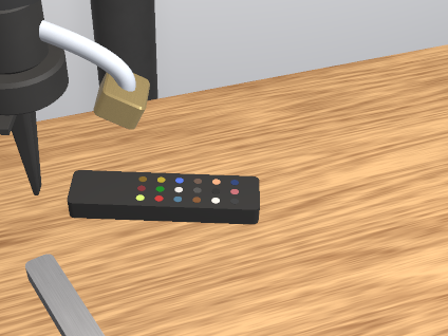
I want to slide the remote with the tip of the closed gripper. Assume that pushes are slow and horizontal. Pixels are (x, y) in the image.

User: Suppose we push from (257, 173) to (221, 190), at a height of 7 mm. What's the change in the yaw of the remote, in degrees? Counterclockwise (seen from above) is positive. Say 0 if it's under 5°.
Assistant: -10
